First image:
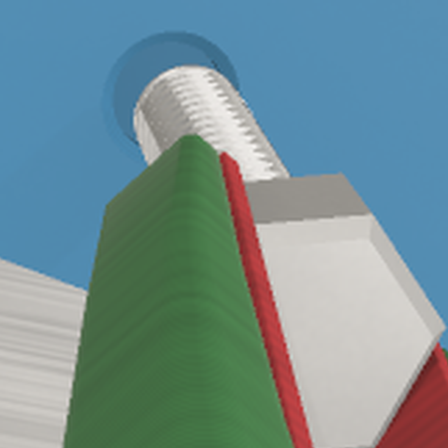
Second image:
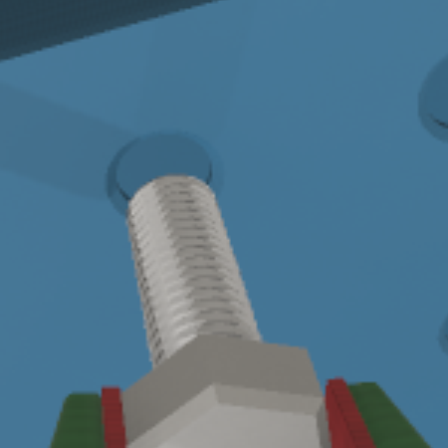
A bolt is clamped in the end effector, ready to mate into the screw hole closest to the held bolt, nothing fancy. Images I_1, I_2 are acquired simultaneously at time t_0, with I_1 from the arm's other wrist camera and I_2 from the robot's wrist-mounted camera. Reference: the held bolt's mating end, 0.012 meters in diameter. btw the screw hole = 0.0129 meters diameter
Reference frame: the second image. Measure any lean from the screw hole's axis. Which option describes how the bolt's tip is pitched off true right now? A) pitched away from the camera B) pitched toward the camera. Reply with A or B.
A

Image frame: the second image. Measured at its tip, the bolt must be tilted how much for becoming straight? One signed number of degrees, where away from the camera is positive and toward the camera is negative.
-5°

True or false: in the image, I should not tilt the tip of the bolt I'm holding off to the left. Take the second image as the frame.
True

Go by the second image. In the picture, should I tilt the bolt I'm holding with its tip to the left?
No

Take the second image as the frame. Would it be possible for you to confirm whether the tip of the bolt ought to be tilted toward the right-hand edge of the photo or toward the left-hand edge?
It ought to be tilted toward the right-hand edge.
